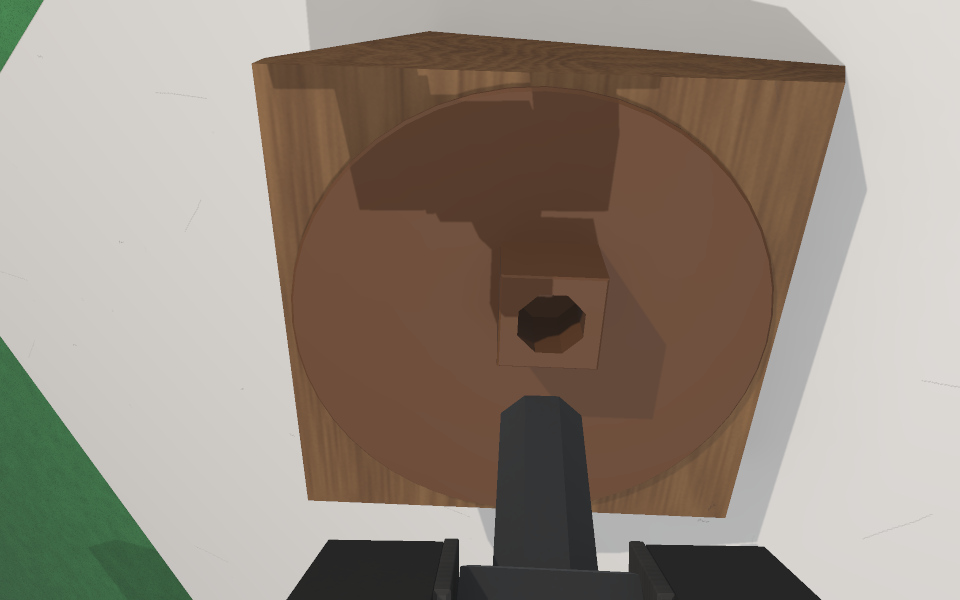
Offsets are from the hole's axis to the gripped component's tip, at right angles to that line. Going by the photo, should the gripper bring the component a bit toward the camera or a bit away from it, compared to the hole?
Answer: A bit toward the camera, 1.8 mm.
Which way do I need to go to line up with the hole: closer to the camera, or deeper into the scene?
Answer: Closer to the camera.
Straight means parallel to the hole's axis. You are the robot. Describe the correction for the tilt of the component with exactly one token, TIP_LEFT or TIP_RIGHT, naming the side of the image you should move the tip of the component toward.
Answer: TIP_LEFT
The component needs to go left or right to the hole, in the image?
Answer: Right
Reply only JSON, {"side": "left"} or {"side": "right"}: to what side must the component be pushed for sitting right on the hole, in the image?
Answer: {"side": "right"}
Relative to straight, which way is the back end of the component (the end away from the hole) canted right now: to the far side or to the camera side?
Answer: Far side
